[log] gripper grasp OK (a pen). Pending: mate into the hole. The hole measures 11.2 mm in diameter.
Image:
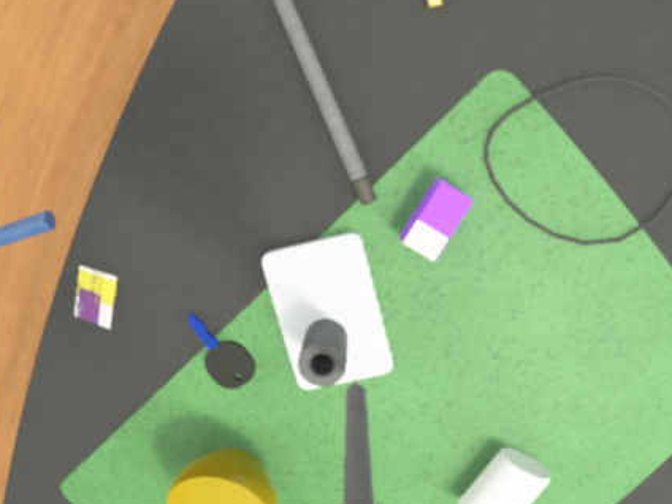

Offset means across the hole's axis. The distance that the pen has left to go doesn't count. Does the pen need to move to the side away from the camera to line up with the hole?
No
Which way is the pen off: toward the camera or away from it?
Away from the camera, 4.4 mm.
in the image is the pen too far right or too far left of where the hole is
too far right
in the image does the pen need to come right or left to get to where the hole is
left
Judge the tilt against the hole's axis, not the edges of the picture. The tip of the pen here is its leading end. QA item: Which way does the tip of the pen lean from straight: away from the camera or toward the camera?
The tip leans 5.7° away from the camera.
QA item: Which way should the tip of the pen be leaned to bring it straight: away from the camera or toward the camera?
The tip should be leaned 5.7° toward the camera.
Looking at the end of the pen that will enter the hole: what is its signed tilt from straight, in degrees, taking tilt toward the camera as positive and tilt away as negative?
-5.7°
